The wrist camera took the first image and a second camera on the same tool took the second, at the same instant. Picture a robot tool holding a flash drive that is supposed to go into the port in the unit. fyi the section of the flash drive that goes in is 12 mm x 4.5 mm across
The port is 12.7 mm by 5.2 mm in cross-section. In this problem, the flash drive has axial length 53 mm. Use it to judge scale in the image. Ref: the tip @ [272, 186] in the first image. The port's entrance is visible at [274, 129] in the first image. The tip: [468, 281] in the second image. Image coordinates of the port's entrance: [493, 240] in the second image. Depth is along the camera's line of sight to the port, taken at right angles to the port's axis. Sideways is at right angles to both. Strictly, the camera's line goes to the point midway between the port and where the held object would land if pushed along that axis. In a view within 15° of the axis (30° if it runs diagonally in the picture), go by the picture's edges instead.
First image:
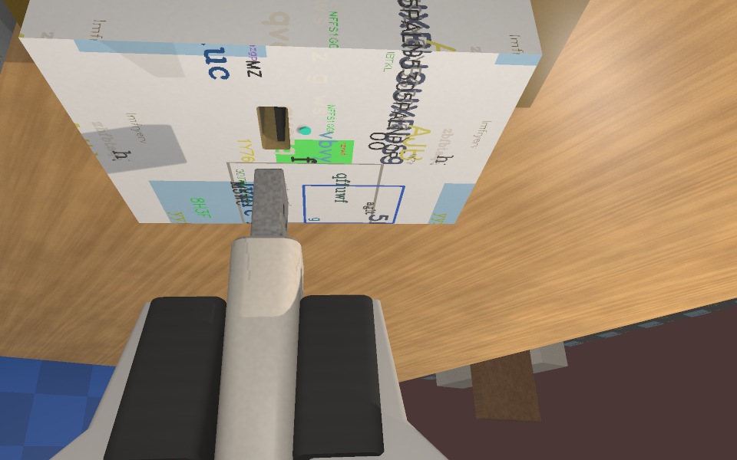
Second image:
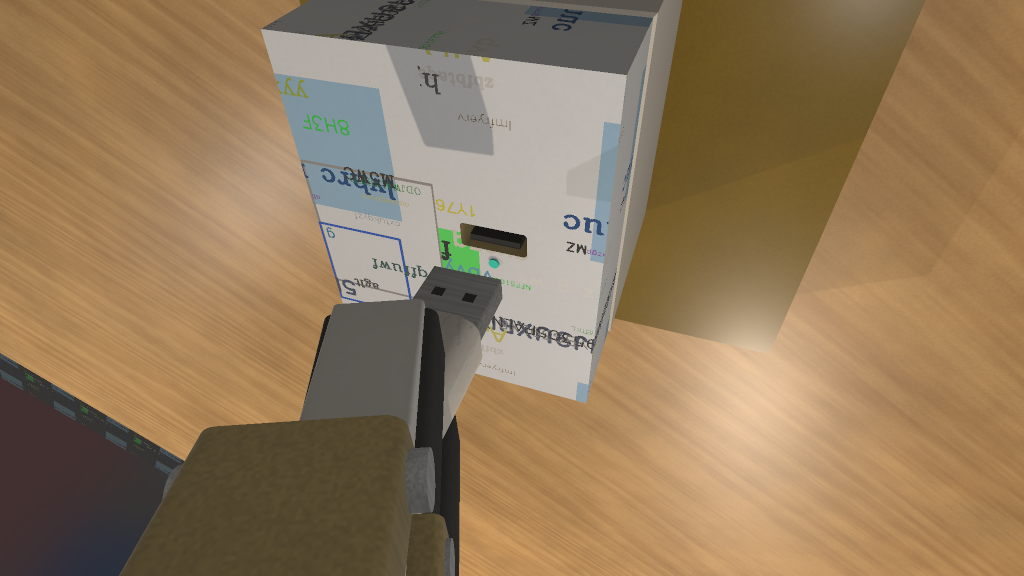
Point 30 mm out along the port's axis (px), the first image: [268, 292]
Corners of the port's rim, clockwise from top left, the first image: [255, 106], [287, 106], [290, 149], [262, 149]
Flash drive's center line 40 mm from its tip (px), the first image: [260, 443]
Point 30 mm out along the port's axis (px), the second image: [422, 364]
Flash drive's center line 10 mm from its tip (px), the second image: [444, 323]
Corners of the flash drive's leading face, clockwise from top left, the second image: [434, 264], [501, 278], [503, 298], [437, 284]
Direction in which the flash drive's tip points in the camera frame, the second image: [0.33, -0.65, 0.69]
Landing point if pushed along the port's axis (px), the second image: [492, 240]
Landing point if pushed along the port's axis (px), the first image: [274, 129]
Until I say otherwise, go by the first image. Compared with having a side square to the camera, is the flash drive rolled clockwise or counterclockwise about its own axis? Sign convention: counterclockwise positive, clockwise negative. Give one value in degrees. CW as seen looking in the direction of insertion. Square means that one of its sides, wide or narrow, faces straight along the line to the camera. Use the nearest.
7
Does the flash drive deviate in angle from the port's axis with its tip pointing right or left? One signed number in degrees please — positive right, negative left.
0
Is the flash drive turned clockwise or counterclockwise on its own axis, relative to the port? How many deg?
Counterclockwise, 1°
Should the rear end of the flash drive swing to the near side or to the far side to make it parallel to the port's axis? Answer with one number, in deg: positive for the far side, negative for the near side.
0
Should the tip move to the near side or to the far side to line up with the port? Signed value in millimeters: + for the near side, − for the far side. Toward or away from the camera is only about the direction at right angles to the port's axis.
0.2
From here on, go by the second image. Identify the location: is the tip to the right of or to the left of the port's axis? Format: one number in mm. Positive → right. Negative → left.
-0.1
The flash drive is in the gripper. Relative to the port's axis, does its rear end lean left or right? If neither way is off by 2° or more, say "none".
none
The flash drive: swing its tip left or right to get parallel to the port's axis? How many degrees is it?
0°
